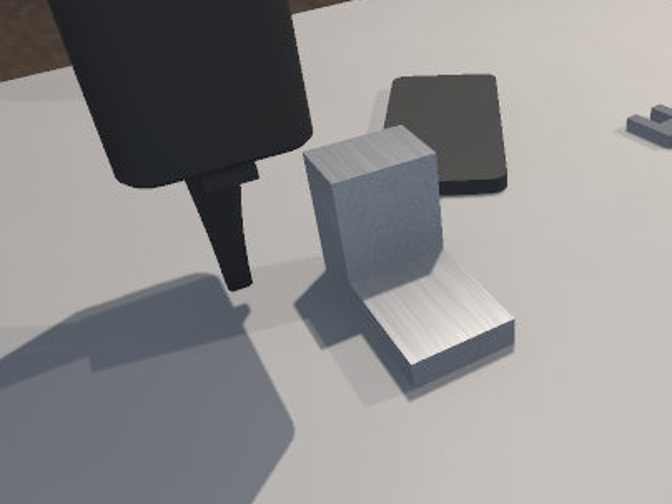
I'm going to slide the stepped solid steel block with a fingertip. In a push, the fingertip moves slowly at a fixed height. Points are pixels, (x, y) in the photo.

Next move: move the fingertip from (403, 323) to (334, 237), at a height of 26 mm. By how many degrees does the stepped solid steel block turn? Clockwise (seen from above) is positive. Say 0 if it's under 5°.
39
